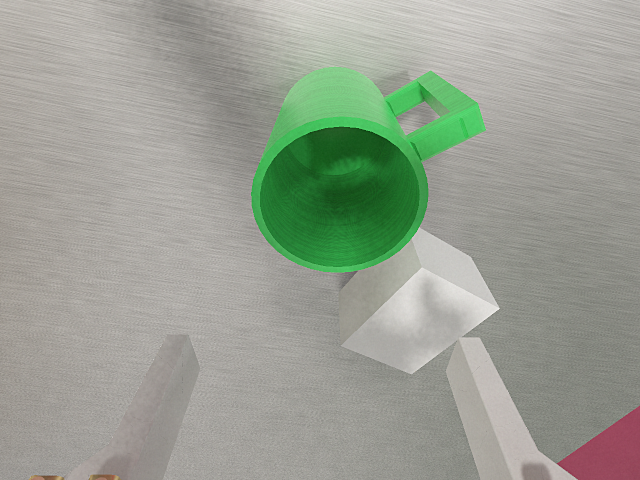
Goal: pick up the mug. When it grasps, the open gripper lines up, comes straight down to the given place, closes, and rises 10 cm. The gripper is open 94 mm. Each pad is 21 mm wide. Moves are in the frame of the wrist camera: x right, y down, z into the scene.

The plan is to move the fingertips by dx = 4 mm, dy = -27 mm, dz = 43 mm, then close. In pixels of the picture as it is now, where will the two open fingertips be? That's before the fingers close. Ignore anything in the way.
(234, 268) and (425, 270)

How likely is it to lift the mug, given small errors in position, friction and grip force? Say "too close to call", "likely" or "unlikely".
unlikely

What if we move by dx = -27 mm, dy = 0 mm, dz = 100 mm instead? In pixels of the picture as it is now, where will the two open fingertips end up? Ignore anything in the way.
(209, 302) and (351, 303)

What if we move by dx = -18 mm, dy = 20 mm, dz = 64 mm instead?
(204, 350) and (373, 352)
